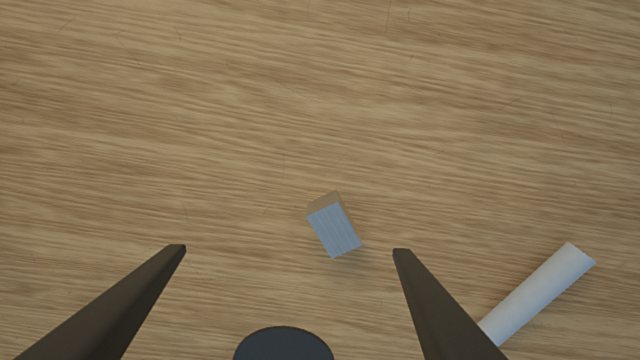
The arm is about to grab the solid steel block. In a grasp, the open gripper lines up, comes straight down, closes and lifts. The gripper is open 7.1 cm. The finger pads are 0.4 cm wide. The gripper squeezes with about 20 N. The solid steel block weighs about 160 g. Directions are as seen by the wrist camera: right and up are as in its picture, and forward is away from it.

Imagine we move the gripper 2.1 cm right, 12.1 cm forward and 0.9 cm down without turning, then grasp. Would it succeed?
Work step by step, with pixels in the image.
Open fingertips: [285, 225] and [383, 227]
Their height above the table: 1.5 cm
Way in: clear.
The fingers overlap it by 0.7 cm from their tips.
Width at the pads: 2.9 cm
Once gripped, the pads press on it about 25° from head-on.
Weight: about 160 g
Center of mass: [334, 223], 0.1 cm horizontally from the middle of where it's gripped
The pads can hold that.
Answer: Yes
